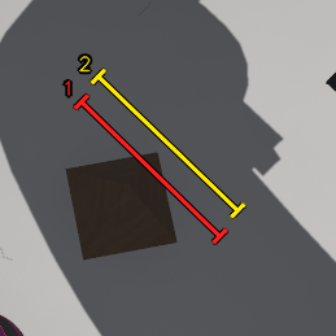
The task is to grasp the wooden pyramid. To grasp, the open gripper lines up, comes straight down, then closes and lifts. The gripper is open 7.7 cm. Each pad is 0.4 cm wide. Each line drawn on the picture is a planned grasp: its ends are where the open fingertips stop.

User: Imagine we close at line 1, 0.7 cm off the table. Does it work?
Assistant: No.
